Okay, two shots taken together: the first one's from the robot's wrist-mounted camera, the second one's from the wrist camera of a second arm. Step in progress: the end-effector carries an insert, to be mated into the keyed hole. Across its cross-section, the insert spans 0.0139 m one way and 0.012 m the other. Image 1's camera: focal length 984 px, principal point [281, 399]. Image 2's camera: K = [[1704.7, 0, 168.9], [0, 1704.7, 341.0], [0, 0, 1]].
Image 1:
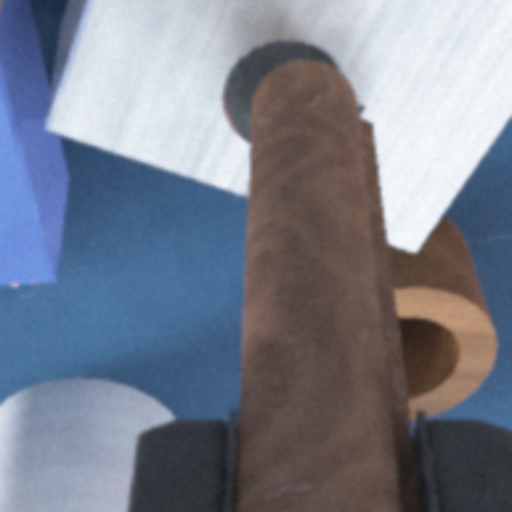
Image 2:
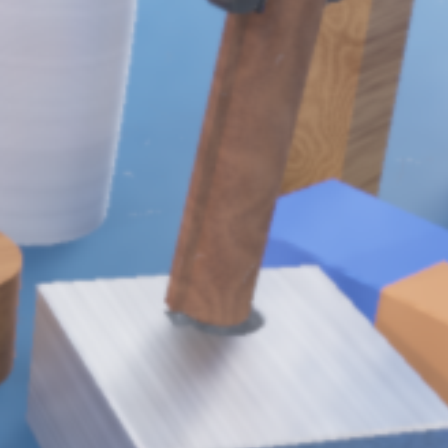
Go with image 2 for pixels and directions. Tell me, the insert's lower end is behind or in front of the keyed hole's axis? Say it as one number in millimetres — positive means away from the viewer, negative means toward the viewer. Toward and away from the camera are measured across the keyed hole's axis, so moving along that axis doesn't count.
-1
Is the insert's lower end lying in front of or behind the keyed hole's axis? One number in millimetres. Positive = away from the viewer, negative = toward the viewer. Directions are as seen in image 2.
-1
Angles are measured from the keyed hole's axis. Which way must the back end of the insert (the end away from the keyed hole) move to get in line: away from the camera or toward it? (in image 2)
Toward it
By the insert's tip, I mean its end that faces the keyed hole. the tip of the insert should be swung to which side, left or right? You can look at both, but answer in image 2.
right
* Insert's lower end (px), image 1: [304, 106]
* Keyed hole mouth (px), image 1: [285, 98]
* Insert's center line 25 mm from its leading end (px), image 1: [308, 238]
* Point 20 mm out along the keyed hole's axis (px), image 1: [300, 205]
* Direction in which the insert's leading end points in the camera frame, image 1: [0.00, -0.72, 0.70]
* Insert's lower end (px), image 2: [211, 309]
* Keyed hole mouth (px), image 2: [221, 314]
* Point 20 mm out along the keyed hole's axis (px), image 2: [238, 199]
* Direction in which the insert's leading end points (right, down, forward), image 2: [-0.19, 0.87, 0.45]
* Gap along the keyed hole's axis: 1 mm
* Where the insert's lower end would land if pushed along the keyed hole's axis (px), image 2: [210, 316]
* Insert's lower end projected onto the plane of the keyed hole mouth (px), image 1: [303, 100]
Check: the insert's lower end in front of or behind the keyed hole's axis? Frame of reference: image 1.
Behind
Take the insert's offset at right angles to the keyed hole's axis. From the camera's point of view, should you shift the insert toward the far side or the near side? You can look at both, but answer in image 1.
The near side
